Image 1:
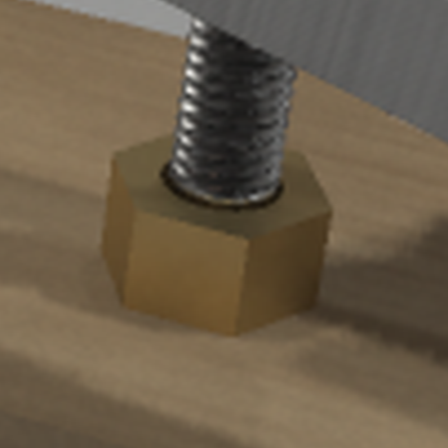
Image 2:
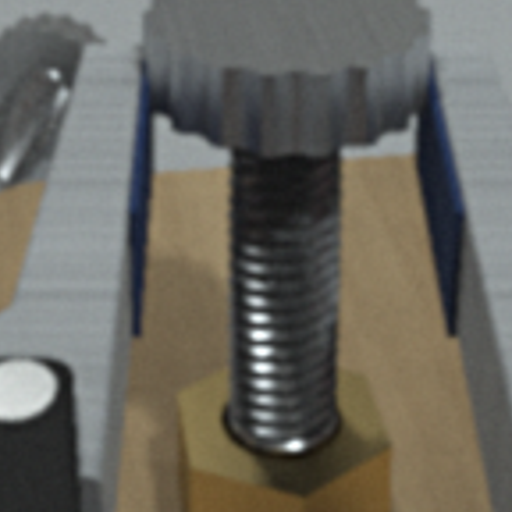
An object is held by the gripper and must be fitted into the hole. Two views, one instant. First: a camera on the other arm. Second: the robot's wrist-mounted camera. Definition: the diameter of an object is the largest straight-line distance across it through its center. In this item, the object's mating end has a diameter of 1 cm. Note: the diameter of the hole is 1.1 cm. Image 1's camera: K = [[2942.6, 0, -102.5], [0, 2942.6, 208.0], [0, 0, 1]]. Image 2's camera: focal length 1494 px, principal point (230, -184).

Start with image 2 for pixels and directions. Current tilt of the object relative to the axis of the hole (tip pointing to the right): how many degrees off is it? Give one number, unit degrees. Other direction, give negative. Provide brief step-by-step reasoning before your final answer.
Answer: Tip at (282, 417)
30 mm back along its center line: (286, 113)
If it were straight, that would be at (286, 113)
The difference has a component of 0.0 px to the right
At about 11.83 px/mm, that's 0.0 / 11.83 = 0.0 mm
Its back end leans asin(0.0 / 30) = 0° that way
Final answer: 0
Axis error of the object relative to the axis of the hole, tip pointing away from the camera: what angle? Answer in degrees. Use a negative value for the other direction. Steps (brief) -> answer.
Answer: Tip at (282, 417)
30 mm back along its center line: (286, 113)
If it were straight, that would be at (286, 113)
The difference has a component of 0.0 px further from the camera
At about 5.37 px/mm, that's 0.0 / 5.37 = 0.0 mm
Its back end leans asin(0.0 / 30) = 0° that way
Final answer: 0
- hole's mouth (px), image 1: (221, 180)
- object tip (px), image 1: (223, 179)
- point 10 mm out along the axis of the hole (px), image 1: (236, 81)
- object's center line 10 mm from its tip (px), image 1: (238, 79)
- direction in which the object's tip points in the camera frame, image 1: [-0.08, 0.86, 0.50]
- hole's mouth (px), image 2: (281, 418)
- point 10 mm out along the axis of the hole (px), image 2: (282, 321)
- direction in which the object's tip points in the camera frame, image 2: [0.00, 0.96, 0.26]
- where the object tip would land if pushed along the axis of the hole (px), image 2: (282, 419)
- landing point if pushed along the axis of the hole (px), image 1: (223, 180)
